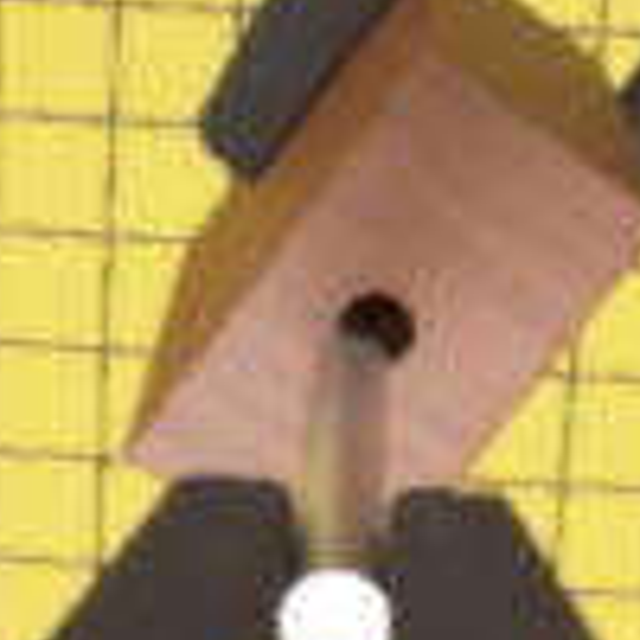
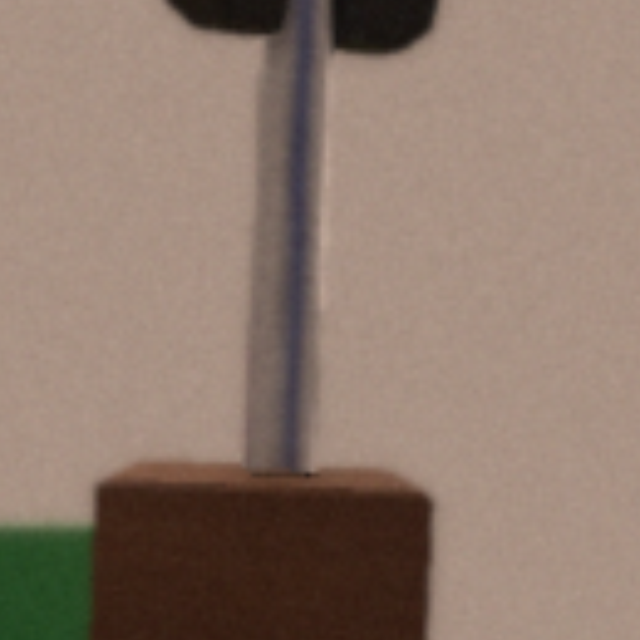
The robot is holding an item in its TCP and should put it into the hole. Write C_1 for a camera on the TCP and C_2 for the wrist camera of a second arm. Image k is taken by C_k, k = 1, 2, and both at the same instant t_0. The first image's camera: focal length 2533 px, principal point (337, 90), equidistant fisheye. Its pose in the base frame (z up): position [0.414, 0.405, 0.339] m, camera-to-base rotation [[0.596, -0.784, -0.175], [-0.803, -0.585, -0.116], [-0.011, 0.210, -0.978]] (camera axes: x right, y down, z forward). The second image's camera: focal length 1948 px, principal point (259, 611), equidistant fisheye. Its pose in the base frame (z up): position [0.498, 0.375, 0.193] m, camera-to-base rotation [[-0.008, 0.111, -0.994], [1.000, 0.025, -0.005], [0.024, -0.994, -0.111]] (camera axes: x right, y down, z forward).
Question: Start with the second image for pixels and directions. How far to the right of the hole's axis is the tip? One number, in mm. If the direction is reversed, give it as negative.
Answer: -0.3
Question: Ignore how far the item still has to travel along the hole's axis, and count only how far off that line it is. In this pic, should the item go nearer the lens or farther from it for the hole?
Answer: Nearer
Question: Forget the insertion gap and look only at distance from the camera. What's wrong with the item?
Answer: Too far from the camera.
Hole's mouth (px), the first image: (375, 330)
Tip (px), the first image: (349, 372)
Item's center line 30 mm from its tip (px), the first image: (338, 552)
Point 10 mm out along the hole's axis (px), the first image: (374, 380)
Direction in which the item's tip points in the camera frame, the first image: [0.02, -0.20, 0.98]
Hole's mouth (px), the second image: (284, 474)
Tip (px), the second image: (279, 469)
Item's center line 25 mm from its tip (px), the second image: (294, 82)
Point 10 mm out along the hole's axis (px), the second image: (290, 314)
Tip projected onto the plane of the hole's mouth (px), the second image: (279, 471)
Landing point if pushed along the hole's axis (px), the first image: (349, 371)
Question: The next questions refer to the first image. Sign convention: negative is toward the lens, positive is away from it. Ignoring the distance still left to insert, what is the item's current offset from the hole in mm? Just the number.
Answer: 2.8
